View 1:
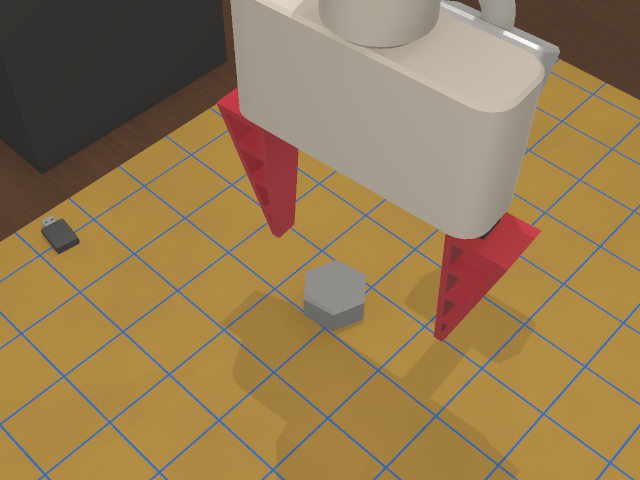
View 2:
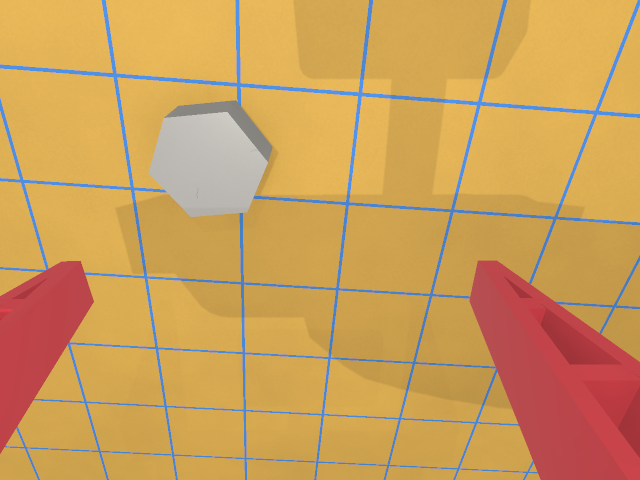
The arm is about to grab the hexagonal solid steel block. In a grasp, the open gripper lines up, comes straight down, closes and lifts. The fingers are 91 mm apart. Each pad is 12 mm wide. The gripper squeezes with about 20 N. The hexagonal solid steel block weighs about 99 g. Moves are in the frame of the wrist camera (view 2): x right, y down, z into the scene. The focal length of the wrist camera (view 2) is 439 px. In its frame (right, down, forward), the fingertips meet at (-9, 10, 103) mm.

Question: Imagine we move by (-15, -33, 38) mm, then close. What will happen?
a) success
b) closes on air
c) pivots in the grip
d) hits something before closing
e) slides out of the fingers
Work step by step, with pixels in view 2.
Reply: Open fingertips: (103, 167) and (385, 166)
Their height above the table: 6 mm
Way in: clear.
The fingers overlap it by 9 mm from their tips.
Width at the pads: 35 mm
Once gripped, the pads press on it head-on.
Weight: about 99 g
Center of mass: (213, 159), 3 mm horizontally from the middle of where it's gripped
The pads can hold that.
Answer: a
